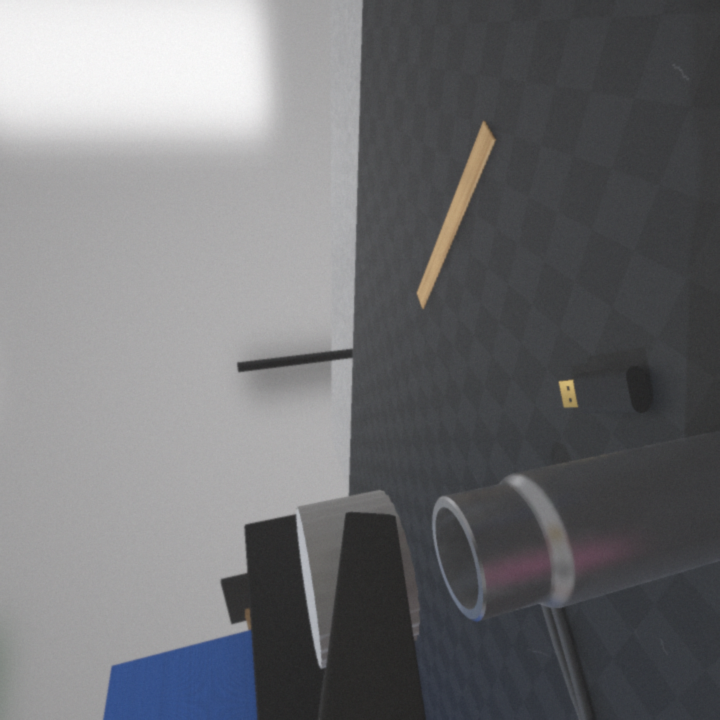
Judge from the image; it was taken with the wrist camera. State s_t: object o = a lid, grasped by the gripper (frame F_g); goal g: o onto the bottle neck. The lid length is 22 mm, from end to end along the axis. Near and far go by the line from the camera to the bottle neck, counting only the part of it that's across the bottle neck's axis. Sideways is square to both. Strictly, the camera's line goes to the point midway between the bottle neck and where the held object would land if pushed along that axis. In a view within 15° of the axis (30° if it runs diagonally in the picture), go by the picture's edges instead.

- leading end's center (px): (393, 561)
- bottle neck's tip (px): (454, 556)
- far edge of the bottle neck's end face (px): (438, 560)
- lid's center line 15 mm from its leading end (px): (335, 575)
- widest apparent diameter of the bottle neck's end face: 124 px
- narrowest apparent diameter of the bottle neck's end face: 38 px
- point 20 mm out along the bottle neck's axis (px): (381, 574)
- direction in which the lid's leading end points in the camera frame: [0.96, -0.12, 0.24]
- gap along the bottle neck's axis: 16 mm
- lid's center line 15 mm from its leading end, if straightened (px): (335, 575)
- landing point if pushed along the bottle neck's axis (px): (453, 547)
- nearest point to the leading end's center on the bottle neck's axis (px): (395, 571)
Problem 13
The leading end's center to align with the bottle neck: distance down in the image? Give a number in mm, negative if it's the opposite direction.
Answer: +2
